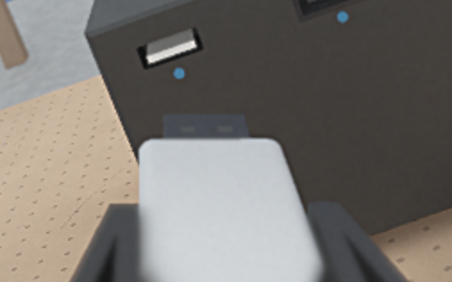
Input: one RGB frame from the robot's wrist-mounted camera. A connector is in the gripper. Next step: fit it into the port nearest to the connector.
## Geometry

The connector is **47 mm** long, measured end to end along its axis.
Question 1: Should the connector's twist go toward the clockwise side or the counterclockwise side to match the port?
counterclockwise
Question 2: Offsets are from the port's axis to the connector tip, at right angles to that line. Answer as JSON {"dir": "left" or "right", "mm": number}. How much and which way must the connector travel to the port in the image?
{"dir": "left", "mm": 4.2}
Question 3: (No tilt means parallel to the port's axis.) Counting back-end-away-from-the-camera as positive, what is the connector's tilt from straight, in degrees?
2 degrees
